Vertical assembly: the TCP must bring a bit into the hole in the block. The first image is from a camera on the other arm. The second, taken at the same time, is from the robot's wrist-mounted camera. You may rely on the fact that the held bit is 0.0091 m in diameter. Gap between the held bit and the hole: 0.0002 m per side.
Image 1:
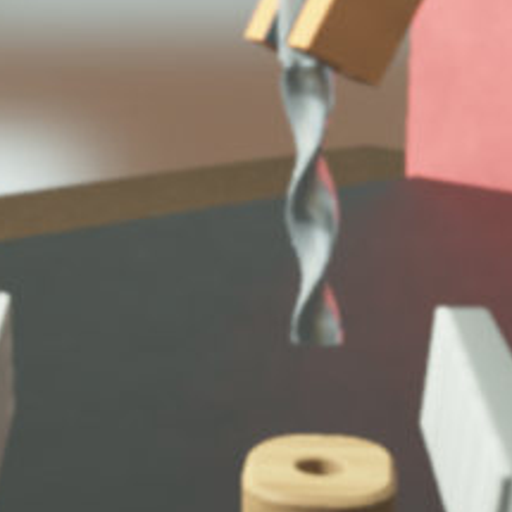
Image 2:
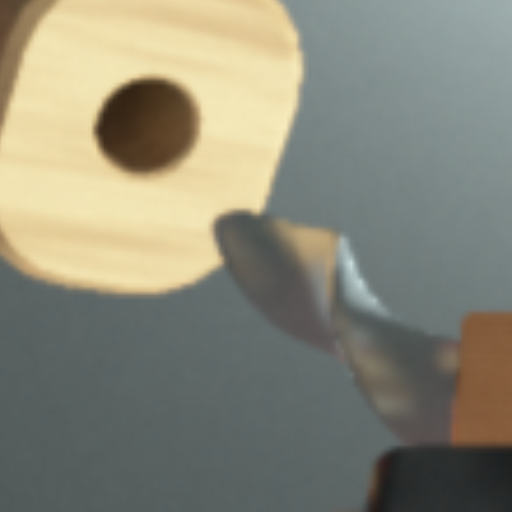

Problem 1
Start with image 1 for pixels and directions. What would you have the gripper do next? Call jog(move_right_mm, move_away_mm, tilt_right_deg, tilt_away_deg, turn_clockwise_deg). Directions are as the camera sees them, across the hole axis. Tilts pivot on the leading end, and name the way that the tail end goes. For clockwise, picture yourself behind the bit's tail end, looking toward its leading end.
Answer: jog(1.2, -0.2, 3, 2, 0)
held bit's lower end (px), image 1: (316, 341)
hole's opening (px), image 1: (320, 465)
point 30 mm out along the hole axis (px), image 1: (323, 313)
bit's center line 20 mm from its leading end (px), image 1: (313, 236)
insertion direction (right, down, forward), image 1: [0.01, 0.95, 0.30]
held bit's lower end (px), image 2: (257, 235)
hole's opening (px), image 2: (146, 128)
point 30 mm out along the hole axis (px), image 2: (270, 258)
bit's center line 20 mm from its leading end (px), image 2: (368, 330)
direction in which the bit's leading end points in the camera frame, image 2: [-0.54, -0.37, 0.76]
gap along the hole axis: 24 mm
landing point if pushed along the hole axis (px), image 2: (157, 132)
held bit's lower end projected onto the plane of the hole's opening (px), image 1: (314, 464)
